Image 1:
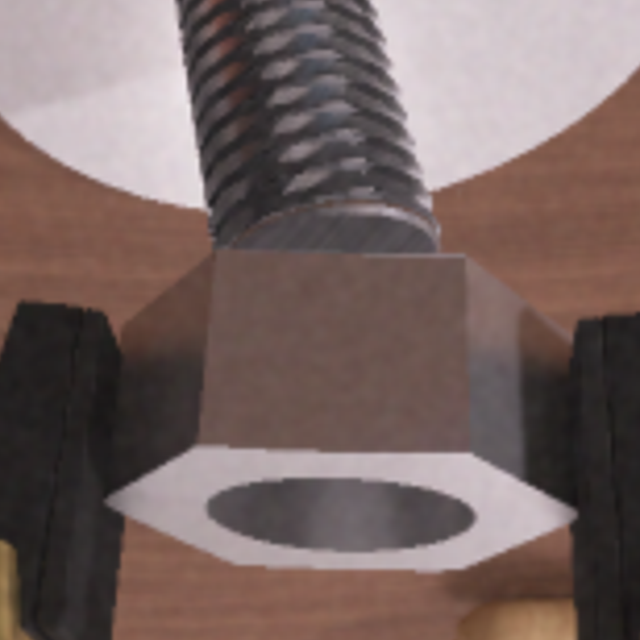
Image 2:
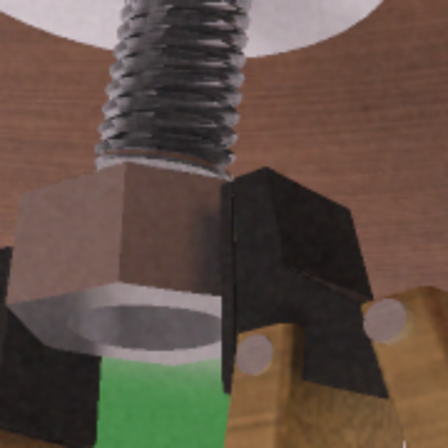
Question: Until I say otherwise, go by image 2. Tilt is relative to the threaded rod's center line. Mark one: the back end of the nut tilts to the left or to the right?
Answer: right

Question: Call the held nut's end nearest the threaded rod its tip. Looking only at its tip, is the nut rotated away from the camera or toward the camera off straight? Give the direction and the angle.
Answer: Away from the camera, 12°

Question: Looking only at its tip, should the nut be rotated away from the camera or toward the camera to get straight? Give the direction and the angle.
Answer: Toward the camera, 12°
